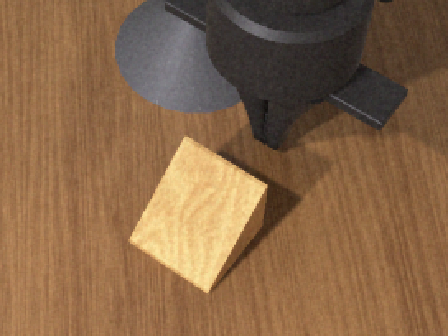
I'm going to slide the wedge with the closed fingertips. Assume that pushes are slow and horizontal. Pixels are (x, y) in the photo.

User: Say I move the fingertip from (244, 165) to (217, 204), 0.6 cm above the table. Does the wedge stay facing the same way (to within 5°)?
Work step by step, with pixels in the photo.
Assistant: In the photo, it goes mostly down.
The center of mass is at (204, 211). Projected to the push's height, it's at (204, 218).
The push's line passes through the center of mass.
Pushing down, through the center of mass, slides it with almost no turn.
Answer: Yes.
